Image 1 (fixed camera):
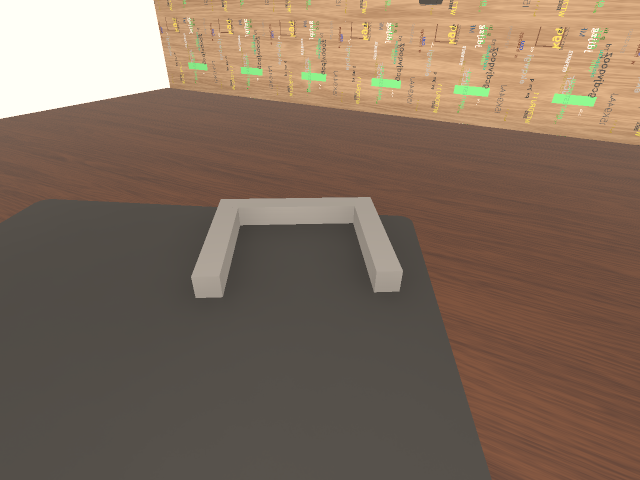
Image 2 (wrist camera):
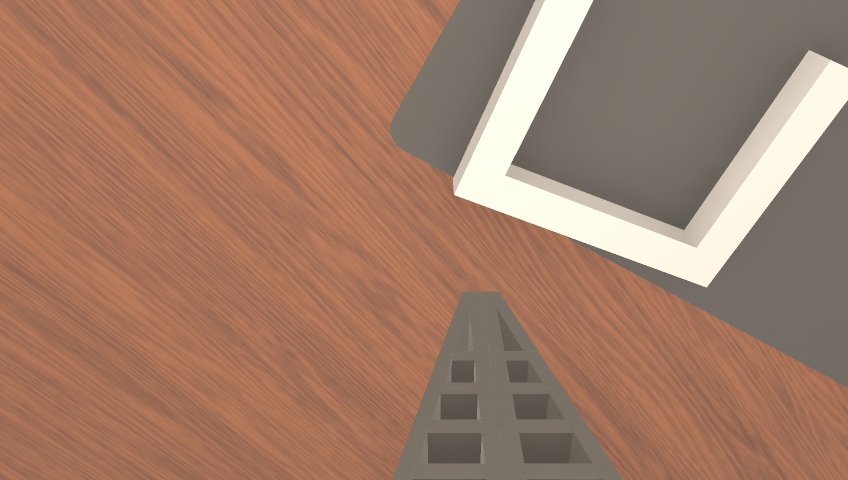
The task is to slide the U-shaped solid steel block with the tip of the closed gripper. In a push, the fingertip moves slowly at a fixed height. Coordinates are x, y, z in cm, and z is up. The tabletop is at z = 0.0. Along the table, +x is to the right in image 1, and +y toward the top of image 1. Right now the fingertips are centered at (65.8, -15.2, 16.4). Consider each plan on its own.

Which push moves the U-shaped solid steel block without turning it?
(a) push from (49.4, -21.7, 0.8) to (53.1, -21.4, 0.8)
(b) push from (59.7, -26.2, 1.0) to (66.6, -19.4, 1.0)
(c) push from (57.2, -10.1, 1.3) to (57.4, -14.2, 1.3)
(c)

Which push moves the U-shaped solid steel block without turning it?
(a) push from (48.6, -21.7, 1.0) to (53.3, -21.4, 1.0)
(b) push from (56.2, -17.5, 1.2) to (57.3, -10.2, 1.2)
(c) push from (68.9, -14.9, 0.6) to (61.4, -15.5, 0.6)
(c)

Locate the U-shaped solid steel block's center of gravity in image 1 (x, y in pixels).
(297, 229)
